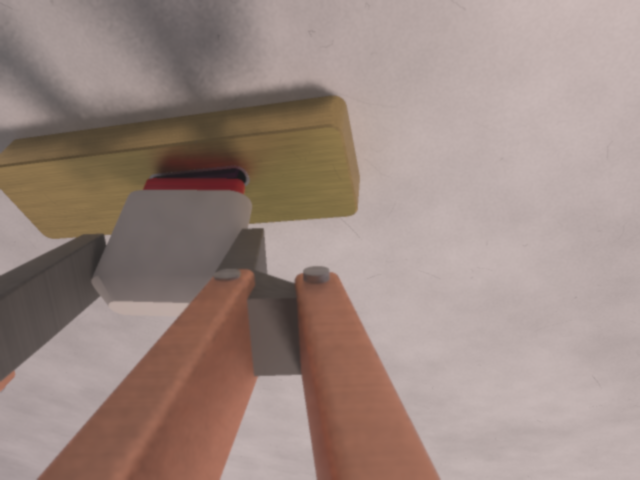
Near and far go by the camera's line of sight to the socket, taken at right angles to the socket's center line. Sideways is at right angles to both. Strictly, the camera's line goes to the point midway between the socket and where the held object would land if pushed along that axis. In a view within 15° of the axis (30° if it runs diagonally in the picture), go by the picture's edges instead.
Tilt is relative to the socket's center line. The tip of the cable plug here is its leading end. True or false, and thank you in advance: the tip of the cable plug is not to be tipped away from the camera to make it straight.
False

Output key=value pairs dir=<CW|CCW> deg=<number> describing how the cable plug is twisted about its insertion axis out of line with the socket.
dir=CW deg=10.0

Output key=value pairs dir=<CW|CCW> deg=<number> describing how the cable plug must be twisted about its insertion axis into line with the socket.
dir=CCW deg=10.0

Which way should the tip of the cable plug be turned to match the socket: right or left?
Right

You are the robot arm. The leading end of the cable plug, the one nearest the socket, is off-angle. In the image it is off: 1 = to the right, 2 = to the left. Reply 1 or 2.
2

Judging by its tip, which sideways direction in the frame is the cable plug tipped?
Left
